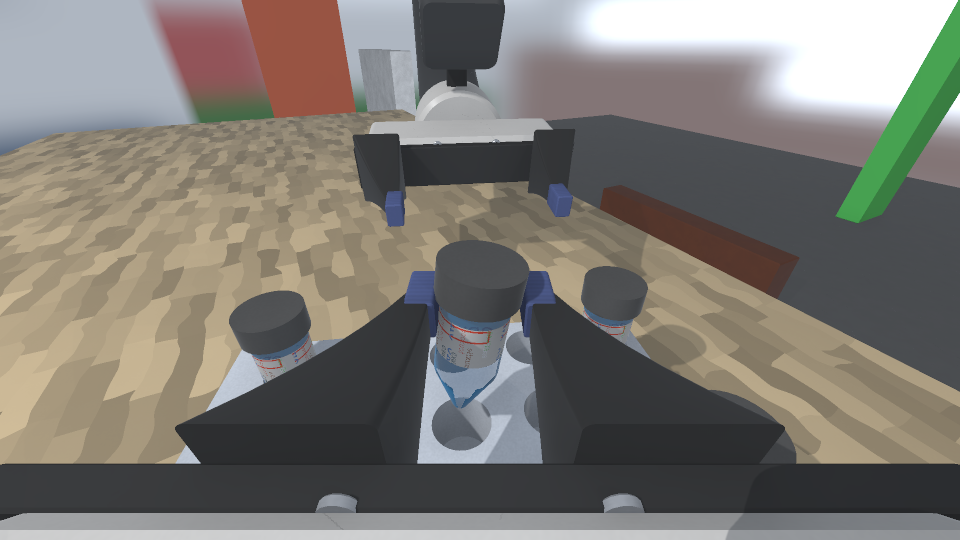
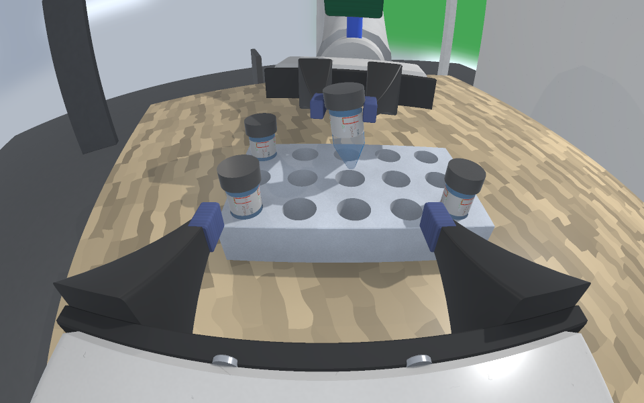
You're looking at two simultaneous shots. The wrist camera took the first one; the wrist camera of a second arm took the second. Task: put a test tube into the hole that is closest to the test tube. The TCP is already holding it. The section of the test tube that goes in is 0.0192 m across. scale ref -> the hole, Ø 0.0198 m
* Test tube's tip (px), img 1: (460, 401)
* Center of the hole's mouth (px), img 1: (461, 422)
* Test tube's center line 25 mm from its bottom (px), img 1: (469, 344)
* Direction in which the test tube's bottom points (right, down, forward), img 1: [-0.14, 0.84, 0.52]
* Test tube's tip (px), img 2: (351, 167)
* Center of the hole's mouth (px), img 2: (350, 178)
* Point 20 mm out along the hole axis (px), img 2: (351, 151)
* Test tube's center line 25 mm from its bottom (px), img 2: (347, 131)
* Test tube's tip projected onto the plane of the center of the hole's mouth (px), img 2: (350, 178)
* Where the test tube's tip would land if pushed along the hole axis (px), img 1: (460, 419)
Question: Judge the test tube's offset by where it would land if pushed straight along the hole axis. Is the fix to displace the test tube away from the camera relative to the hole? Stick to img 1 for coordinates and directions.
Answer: No
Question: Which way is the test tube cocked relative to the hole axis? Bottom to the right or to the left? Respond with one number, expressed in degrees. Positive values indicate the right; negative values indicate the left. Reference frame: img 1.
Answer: -8
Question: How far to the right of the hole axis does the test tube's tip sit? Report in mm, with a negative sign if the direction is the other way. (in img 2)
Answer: 0.3
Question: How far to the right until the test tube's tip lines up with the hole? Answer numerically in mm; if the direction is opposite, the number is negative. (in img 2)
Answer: -0.3
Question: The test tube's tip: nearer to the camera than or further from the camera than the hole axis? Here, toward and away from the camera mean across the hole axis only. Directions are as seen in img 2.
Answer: Nearer
